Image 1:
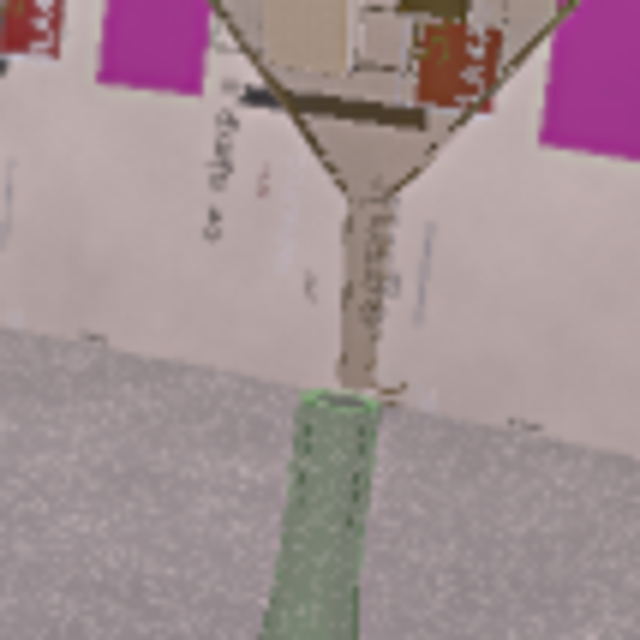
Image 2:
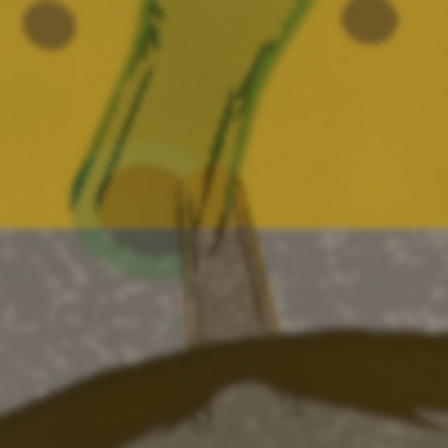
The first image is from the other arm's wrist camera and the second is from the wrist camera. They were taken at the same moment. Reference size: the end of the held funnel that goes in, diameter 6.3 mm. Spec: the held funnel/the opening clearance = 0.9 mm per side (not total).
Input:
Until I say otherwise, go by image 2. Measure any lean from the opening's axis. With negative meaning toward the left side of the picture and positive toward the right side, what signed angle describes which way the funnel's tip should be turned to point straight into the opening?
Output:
+12°
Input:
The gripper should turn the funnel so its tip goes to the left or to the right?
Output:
So the tip goes to the right.
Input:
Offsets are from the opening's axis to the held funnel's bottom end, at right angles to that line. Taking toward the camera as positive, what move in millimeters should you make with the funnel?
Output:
-5.4 mm
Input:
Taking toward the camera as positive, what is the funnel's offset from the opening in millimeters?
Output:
5.4 mm
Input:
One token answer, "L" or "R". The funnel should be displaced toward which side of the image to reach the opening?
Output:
L
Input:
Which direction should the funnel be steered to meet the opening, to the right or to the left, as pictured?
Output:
It should be steered to the left.
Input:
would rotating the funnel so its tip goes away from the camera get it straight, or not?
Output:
no
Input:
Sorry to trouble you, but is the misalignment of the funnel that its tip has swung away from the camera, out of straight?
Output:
Yes
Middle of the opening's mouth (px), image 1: (339, 399)
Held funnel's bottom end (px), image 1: (356, 383)
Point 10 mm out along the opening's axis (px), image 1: (348, 333)
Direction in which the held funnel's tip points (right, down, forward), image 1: [-0.05, 0.88, 0.48]
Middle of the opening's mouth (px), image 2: (147, 211)
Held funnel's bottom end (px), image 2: (210, 196)
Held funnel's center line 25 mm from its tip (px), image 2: (242, 393)
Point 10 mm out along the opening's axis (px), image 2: (123, 281)
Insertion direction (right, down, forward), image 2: [0.13, -0.57, 0.81]
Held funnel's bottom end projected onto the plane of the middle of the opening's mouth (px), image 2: (218, 168)
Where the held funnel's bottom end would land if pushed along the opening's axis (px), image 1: (352, 411)
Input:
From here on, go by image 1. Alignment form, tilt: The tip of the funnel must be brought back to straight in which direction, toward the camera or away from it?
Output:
The tip must be brought back 12° toward the camera.
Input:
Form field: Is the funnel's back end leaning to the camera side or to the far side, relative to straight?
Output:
The back end leans 12° to the camera side.
